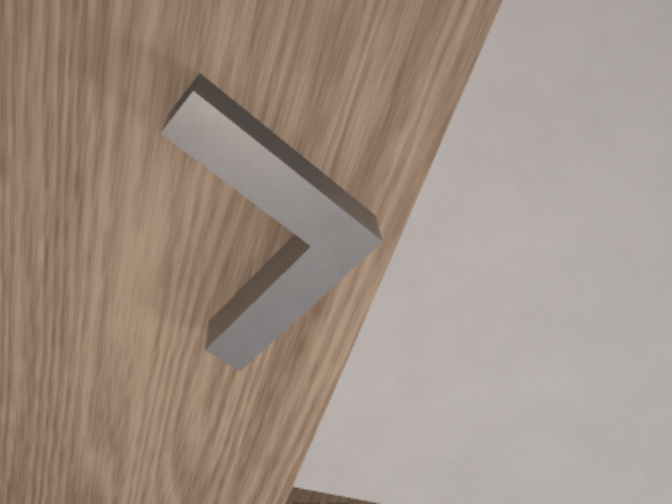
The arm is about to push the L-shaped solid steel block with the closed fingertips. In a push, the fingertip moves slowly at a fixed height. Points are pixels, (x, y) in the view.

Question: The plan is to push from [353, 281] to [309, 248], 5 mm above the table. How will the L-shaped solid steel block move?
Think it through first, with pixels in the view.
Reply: In the view, it goes mostly left.
The center of mass is at [275, 233]. Projected to the push's height, it's at [275, 226].
The push's line passes through the center of mass.
Pushing left, through the center of mass, slides it with almost no turn.
Answer: It slides along with almost no turn.
